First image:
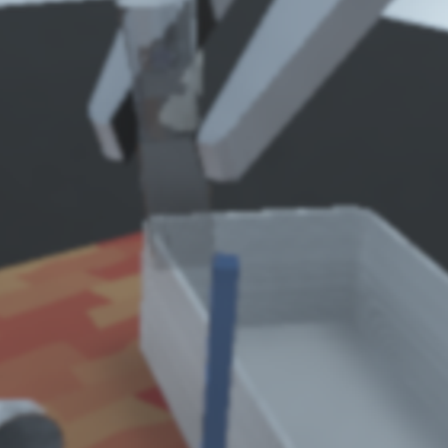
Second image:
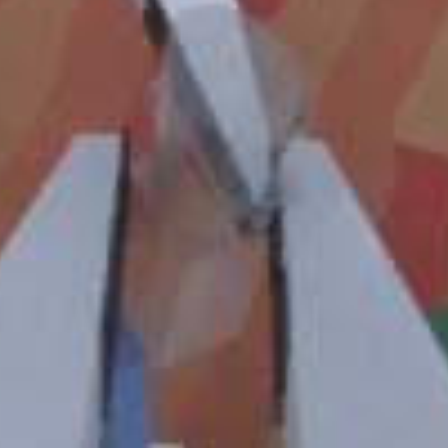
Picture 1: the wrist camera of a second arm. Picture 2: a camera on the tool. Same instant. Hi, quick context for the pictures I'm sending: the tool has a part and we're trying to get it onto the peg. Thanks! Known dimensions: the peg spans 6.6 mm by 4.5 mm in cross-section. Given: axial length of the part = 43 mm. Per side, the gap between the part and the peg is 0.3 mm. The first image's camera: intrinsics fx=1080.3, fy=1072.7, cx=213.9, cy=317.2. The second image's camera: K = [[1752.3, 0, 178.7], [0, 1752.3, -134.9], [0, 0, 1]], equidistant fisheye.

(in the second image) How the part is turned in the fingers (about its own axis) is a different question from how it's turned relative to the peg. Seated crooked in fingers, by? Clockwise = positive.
-29.7°
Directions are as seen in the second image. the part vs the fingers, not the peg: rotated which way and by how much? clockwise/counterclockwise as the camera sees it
counterclockwise, 29.7°
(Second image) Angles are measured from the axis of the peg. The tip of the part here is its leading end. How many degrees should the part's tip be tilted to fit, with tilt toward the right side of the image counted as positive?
7.9°
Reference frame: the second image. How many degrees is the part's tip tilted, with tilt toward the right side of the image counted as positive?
-7.9°
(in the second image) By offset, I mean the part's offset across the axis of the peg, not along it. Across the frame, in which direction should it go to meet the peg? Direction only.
left
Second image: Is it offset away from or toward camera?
Away
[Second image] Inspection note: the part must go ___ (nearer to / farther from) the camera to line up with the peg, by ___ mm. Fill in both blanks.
Nearer to, 3.5 mm
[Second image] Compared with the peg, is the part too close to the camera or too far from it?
Too far
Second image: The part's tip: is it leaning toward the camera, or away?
toward
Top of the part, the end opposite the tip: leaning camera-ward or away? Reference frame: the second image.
Away
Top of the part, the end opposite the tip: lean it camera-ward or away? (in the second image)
Camera-ward
